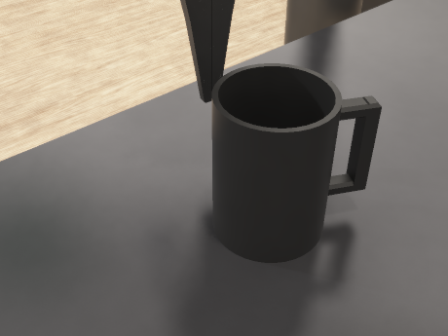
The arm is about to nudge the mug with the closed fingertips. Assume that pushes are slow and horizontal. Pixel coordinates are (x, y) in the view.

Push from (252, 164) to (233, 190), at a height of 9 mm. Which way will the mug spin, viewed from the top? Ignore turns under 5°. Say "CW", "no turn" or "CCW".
CCW
